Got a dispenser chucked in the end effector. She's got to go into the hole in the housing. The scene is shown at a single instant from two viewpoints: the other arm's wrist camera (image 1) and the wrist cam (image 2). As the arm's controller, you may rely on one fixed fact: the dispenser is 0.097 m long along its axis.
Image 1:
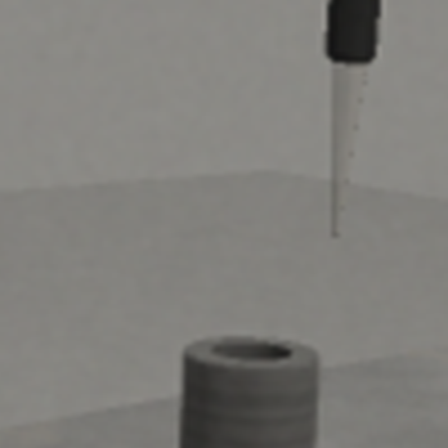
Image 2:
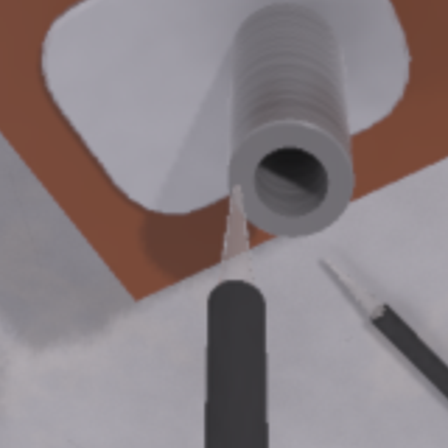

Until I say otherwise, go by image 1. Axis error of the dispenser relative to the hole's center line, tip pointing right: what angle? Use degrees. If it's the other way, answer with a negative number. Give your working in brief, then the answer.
Tip at [335, 234]
20 mm back along its center line: [347, 89]
If it were straight, that would be at [343, 89]
The difference has a component of 4.3 px right
At about 7.39 px/mm, that's 4.3 / 7.39 = 0.6 mm
Its rear end leans asin(0.6 / 20) = 2° that way, so its tip points left
=> -2

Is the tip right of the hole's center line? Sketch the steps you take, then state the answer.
Tip at [335, 234], hole at [252, 351]
Gap along the axis ≈ 15.8 mm
Pushed straight in, it lands at [330, 346]
Its miss has a component of 77.7 px right
Scale that way ≈ 7.29 px/mm
Offset = 77.7 / 7.29 = 10.7 mm
=> Yes

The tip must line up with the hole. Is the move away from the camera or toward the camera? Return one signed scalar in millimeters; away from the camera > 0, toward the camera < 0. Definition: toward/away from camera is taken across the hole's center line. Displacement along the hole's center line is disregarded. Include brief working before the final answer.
Image 1: tip at [335, 234], hole at [252, 351]
Image 2: tip at [236, 188], hole at [291, 183]
Let g be the gap along the axis, d the offset away from image 1's camera, and s the offset to the right in image 1
s ≈ 10.7 mm
In image 1 it looks 16.5 mm out along the axis: 0.97 g + 0.22 d = 16.5
In image 2 it looks -7.3 mm across the axis (right is positive): -0.98 d - 0.2 s = -7.3
Solving: g = 15.8 mm, d = 5.3 mm
=> -5.3

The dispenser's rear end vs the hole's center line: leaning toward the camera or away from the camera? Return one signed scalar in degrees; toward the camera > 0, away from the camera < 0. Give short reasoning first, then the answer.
If it were straight, the dispenser would be seen about 81° from end-on
It's seen about 80° from end-on
Its rear end leans 81 - 80 = 1° toward the camera, so its tip points away from the camera
=> 1

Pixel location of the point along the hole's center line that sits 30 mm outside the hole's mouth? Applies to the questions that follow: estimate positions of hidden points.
[261, 132]

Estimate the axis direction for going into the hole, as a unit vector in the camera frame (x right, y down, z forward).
[-0.04, 0.99, 0.14]

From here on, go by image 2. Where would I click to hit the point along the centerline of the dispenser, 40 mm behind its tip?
[236, 389]

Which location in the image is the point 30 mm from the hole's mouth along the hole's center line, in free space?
[295, 316]

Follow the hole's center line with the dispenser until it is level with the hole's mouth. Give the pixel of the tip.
[237, 120]

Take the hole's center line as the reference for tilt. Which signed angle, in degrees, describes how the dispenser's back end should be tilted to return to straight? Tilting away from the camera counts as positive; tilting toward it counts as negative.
+2°

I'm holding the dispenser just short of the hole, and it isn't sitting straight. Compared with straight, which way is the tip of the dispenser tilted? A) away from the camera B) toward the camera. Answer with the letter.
A
